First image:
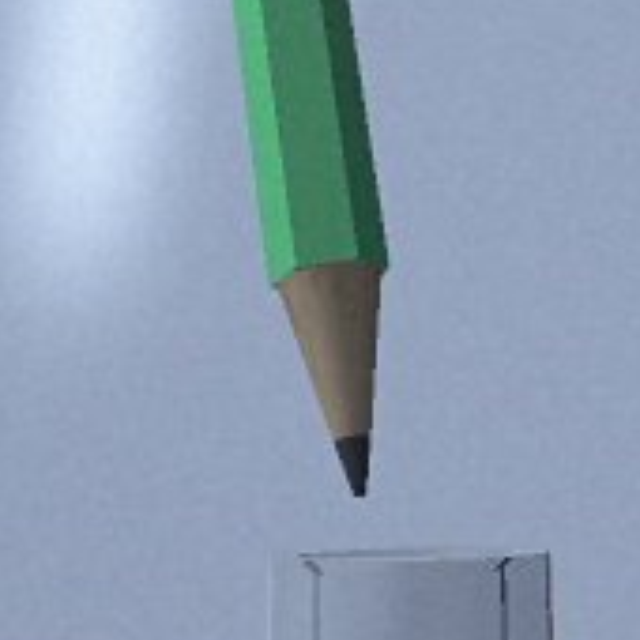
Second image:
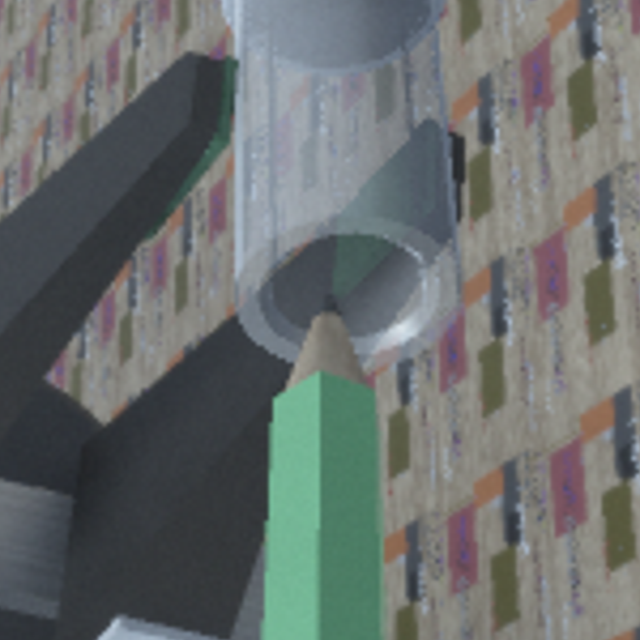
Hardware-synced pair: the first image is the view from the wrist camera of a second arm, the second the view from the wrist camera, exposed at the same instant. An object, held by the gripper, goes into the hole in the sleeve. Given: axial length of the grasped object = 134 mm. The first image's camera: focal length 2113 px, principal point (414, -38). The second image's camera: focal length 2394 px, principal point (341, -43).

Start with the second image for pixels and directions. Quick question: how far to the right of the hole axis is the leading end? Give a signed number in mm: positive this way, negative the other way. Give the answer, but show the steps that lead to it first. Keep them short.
Leading end at (328, 298), hole at (349, 296)
Gap along the axis ≈ 4.5 mm
Pushed straight in, it lands at (327, 264)
Its miss has a component of 20.3 px left
Scale that way ≈ 10.22 px/mm
Offset = 20.3 / 10.22 = 2.0 mm
So: -2.0

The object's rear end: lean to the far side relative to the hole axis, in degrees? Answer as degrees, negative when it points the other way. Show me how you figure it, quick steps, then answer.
If it were straight, the object would be seen about 48° from end-on
It's seen about 34° from end-on
Its rear end leans 48 - 34 = 14° to the near side, so its leading end points to the far side
So: -14

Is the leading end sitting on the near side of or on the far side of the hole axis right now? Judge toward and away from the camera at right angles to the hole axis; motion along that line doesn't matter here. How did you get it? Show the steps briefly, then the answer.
The second image: leading end at (328, 298), hole at (349, 296)
The first image: leading end at (360, 496), hole at (408, 553)
Let g be the gap along the axis, d the offset away from the second image's camera, and s the offset to the right in the second image
s ≈ -2.0 mm
In the second image it looks 0.1 mm out along the axis: 0.74 g + 0.67 d = 0.1
In the first image it looks 4.6 mm out along the axis: 1.0 g - 0.04 d + 0.02 s = 4.6
Solving: g = 4.4 mm, d = -4.8 mm
So: Near side

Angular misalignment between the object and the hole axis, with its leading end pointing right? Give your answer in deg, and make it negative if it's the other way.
2
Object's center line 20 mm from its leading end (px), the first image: (327, 263)
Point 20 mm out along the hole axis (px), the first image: (404, 301)
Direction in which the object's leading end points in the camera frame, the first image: [0.15, 0.90, -0.41]
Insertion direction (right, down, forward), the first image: [0.02, 0.97, -0.22]
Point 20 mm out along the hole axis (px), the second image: (357, 459)
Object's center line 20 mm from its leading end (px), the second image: (327, 427)
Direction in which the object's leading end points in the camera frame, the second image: [0.00, -0.44, 0.90]
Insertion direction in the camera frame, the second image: [-0.03, -0.64, 0.77]
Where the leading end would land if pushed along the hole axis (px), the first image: (361, 552)
